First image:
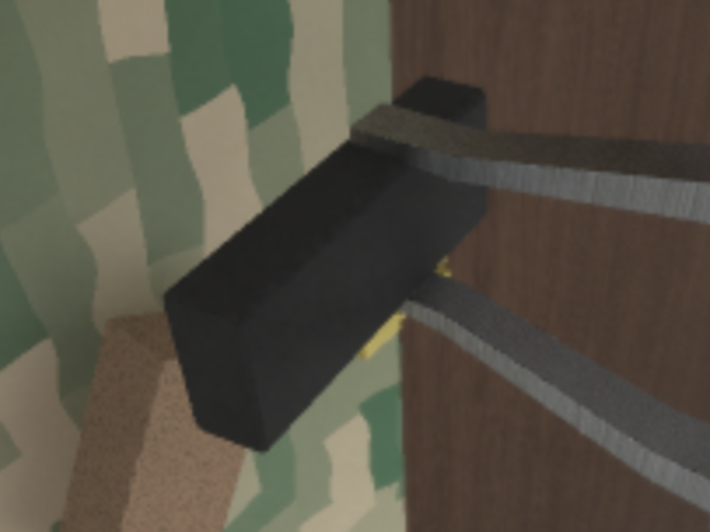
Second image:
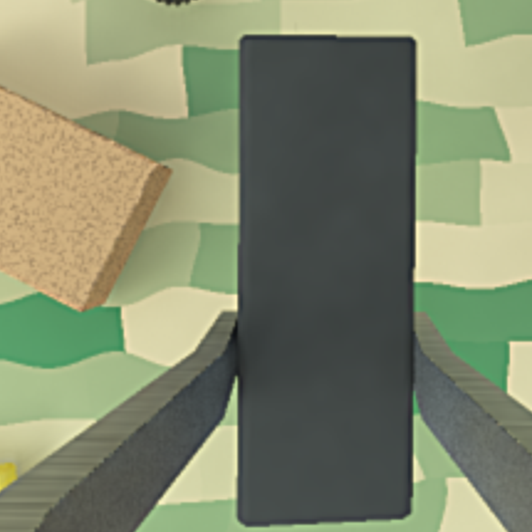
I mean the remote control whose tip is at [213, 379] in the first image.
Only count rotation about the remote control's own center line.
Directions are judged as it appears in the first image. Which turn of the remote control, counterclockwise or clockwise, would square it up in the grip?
Clockwise

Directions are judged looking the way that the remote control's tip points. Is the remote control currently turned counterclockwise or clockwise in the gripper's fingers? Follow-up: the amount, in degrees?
Clockwise, 5.5 degrees

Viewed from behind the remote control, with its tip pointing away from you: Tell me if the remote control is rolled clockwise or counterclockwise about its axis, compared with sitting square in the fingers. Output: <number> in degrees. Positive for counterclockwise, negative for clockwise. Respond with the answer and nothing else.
-5.5
